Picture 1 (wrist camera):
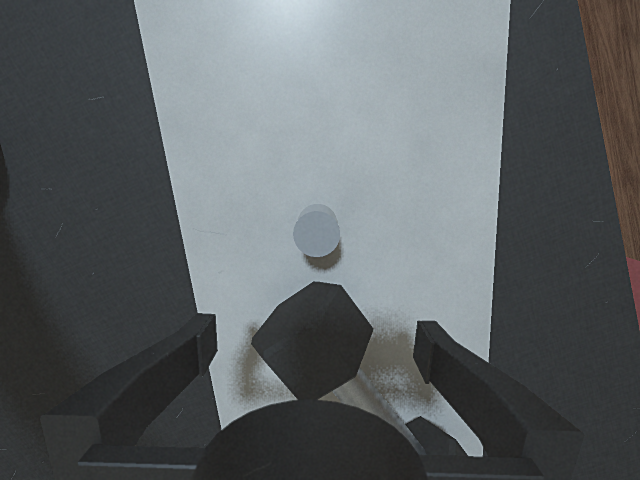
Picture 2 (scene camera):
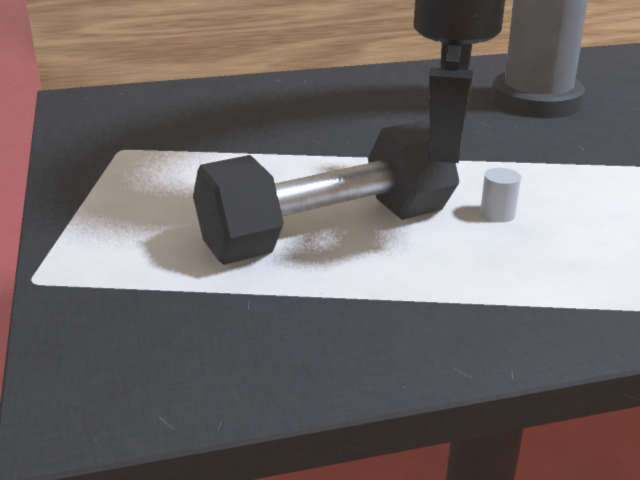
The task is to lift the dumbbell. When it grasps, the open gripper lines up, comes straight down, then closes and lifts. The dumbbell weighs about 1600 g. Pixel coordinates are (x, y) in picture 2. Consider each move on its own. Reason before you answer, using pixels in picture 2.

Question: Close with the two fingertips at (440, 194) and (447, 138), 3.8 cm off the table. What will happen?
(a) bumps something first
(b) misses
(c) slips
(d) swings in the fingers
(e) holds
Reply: Way in: clear.
The fingers overlap it by 2.2 cm from their tips.
They meet a corner or a slope.
That's too steep for friction to hold.
Answer: c

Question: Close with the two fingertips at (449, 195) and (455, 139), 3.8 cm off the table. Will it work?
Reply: Way in: clear.
The fingers overlap it by 2.2 cm from their tips.
They meet a corner or a slope.
That's too steep for friction to hold.
Answer: No.
